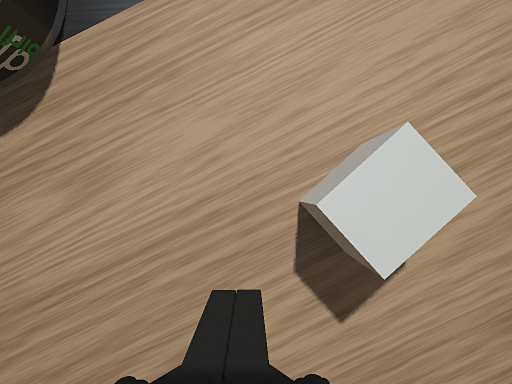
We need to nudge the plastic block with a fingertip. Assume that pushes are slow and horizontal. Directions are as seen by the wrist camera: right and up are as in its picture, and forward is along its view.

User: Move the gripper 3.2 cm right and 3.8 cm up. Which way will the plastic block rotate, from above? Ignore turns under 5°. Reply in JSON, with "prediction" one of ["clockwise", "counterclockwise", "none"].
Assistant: {"prediction": "clockwise"}
